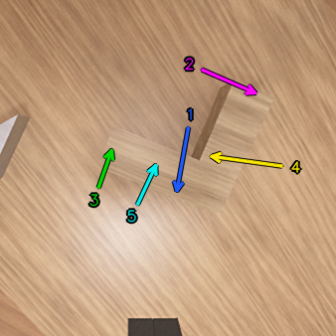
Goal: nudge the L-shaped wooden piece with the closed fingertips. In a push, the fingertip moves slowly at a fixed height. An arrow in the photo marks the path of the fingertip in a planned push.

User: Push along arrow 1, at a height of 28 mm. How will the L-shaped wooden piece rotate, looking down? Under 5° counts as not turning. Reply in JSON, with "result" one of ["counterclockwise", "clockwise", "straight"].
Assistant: {"result": "counterclockwise"}
